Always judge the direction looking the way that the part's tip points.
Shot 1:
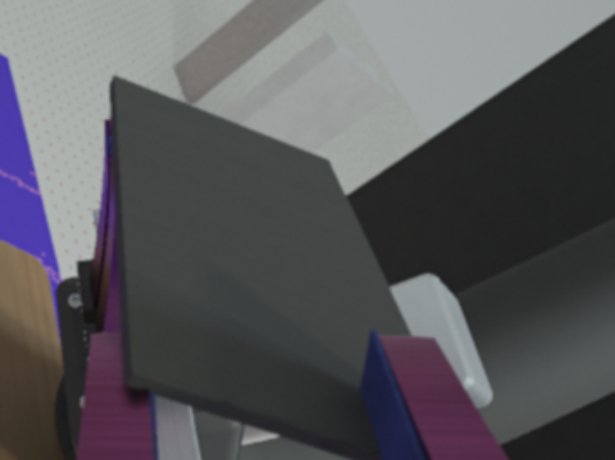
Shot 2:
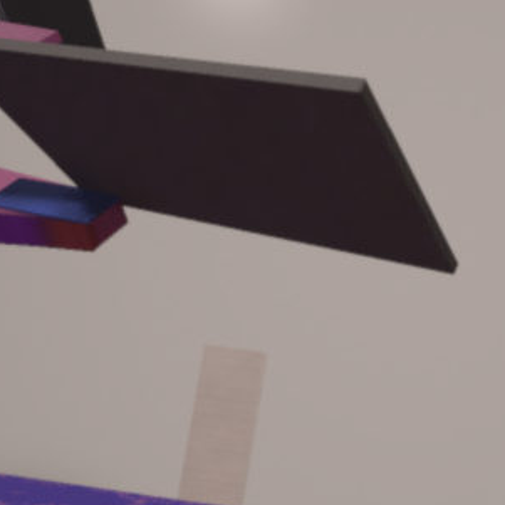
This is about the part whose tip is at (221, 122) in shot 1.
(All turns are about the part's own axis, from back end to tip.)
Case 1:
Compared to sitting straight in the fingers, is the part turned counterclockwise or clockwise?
clockwise

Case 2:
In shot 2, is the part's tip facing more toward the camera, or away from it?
toward
